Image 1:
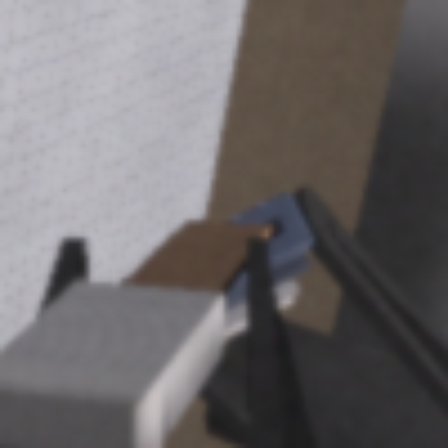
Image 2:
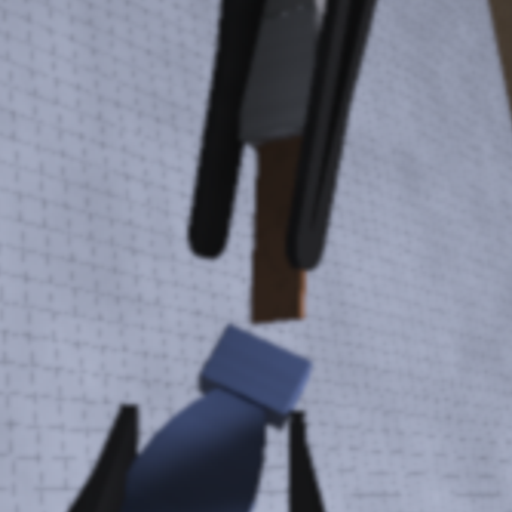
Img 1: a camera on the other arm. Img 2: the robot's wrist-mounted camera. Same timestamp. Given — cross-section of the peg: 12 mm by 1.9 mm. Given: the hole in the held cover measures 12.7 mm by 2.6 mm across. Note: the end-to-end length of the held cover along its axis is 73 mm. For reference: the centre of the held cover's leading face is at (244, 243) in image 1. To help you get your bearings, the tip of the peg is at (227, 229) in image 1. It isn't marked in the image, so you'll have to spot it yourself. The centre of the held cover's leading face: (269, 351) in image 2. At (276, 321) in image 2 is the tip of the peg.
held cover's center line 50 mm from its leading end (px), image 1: (235, 285)
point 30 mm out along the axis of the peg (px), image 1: (270, 180)
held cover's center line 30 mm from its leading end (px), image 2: (199, 479)
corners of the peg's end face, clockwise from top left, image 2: (249, 323), (300, 317), (305, 319), (254, 325)
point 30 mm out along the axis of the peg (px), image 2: (271, 469)
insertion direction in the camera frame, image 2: [0.04, -0.98, 0.19]
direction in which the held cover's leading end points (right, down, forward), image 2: [0.43, -0.80, 0.41]
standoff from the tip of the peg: 7.1 mm
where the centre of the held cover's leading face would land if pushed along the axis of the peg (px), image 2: (270, 316)
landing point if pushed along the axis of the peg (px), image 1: (233, 256)

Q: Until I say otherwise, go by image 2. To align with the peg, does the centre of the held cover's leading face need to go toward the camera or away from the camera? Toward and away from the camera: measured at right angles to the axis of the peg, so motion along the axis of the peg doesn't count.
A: away

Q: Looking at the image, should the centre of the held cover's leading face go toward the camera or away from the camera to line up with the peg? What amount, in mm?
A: away, 3.9 mm

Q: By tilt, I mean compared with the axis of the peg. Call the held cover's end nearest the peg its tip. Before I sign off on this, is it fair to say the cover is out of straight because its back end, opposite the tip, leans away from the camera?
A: No

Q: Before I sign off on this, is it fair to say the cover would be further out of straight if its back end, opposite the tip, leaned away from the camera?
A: No

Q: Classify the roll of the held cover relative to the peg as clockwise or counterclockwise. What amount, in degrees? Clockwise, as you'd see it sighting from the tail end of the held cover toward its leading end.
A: clockwise, 31°

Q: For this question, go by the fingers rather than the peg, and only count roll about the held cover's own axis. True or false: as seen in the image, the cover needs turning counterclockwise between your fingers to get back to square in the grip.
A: True

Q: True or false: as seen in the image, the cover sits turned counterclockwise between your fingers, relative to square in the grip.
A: False

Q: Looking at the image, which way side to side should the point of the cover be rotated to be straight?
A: Left

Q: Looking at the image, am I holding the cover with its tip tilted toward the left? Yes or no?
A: No

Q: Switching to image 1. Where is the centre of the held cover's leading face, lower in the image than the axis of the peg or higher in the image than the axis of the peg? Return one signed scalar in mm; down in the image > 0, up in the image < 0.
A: 4.0

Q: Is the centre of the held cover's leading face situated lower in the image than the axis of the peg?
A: yes

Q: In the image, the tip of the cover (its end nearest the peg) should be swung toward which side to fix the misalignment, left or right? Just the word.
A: left
